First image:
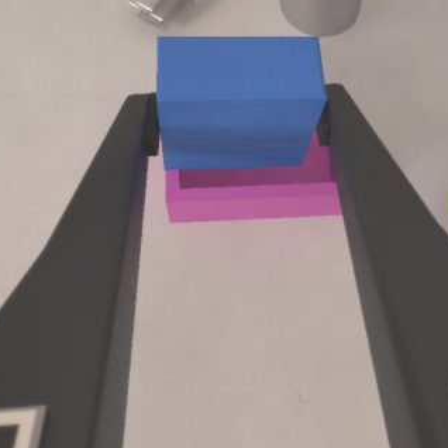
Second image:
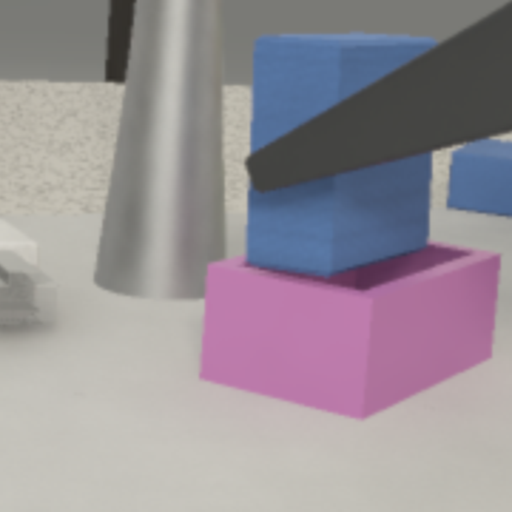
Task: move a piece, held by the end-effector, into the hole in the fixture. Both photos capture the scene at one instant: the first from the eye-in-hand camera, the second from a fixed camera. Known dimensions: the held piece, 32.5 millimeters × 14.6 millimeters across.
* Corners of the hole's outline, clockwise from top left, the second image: (236, 264), (360, 231), (475, 253), (363, 291)
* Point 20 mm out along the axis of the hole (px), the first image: (267, 107)
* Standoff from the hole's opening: 1.1 mm
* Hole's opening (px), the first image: (260, 143)

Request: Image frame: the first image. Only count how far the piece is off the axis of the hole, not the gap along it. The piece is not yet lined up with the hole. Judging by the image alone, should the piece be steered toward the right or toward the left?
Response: Toward the right

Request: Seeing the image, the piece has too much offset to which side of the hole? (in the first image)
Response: The left
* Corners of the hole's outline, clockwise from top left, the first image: (178, 105), (334, 101), (344, 182), (179, 188)
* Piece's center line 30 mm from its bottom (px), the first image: (240, 77)
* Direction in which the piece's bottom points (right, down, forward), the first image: [-0.11, 0.46, 0.88]
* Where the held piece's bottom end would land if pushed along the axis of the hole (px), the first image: (232, 143)

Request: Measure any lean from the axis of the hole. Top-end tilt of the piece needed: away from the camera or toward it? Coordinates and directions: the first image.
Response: The top end needs tilting 3.1° toward the camera.

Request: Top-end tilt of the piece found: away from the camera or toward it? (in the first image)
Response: The top end is tilted 3.1° away from the camera.
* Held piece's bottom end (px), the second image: (340, 258)
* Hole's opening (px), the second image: (361, 258)

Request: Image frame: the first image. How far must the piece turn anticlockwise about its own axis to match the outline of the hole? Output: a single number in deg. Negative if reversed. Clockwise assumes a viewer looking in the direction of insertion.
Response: 0.0

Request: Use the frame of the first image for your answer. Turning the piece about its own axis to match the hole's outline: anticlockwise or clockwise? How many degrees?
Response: 0.0°
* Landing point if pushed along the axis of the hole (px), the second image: (339, 264)
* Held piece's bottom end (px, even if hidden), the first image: (232, 141)

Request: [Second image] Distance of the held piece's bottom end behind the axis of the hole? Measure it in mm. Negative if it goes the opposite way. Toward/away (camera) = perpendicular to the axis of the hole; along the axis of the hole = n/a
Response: -6.1

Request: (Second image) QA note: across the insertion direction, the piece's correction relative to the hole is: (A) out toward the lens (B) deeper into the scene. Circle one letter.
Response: B

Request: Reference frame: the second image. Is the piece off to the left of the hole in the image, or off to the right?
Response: It's off to the left.

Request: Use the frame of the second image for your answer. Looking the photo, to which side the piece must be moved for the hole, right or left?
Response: Right
